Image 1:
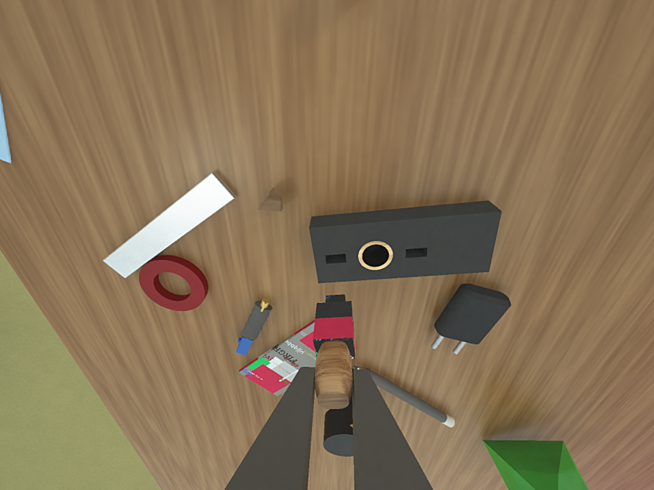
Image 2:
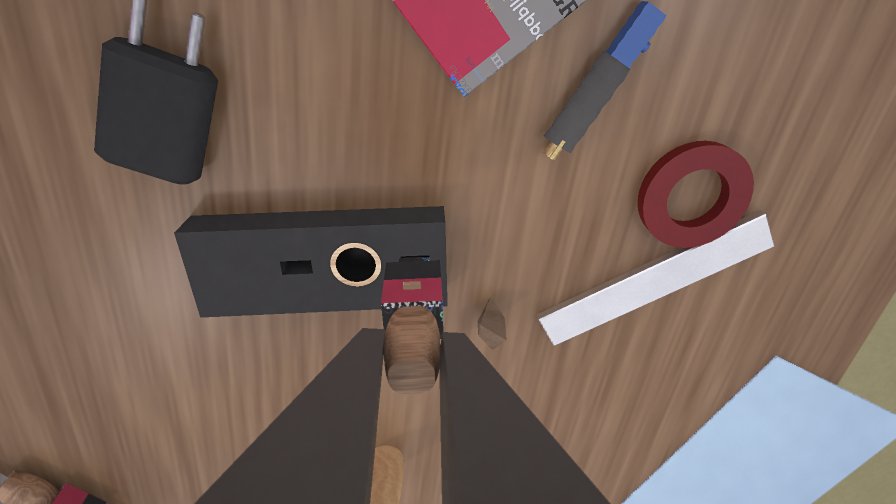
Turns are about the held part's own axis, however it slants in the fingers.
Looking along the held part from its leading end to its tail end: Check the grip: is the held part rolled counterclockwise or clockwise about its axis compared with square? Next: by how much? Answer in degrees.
7.0° clockwise

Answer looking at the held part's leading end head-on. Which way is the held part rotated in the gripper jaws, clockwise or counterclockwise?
Clockwise

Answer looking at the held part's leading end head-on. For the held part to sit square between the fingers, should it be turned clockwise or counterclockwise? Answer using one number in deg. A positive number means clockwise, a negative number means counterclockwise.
-7.0

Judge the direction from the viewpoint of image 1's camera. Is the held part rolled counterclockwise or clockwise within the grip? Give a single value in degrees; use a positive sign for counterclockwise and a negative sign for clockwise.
7.0
